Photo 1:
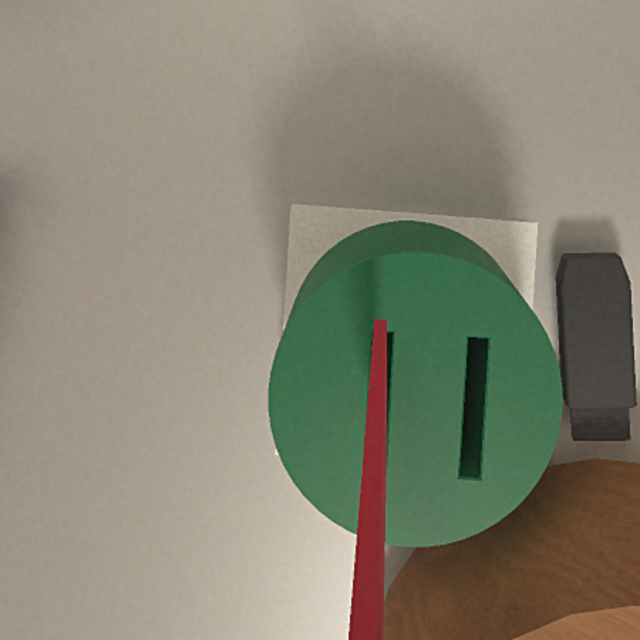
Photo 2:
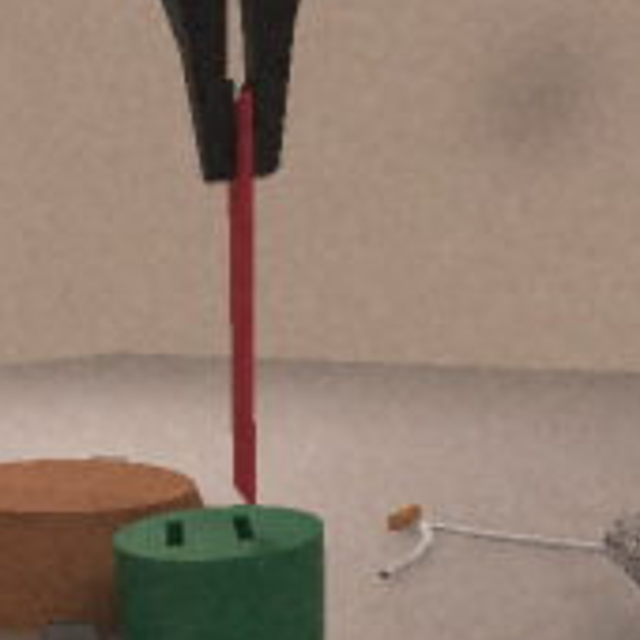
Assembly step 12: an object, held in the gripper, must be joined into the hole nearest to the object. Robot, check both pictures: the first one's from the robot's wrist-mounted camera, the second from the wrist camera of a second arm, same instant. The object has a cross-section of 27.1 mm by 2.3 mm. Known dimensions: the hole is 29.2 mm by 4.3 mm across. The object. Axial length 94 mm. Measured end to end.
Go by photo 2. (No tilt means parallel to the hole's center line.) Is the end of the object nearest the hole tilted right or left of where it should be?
left

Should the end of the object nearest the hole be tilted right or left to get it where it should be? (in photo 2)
right

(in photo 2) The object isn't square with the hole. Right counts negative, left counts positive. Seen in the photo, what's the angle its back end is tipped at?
-2°

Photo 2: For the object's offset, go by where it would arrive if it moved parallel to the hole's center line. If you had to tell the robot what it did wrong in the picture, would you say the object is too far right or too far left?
I'd say it's too far right.

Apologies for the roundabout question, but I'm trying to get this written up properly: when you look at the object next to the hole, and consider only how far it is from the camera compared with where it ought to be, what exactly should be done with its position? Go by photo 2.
Move it farther from the camera

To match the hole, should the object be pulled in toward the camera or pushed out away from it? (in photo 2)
Pushed out
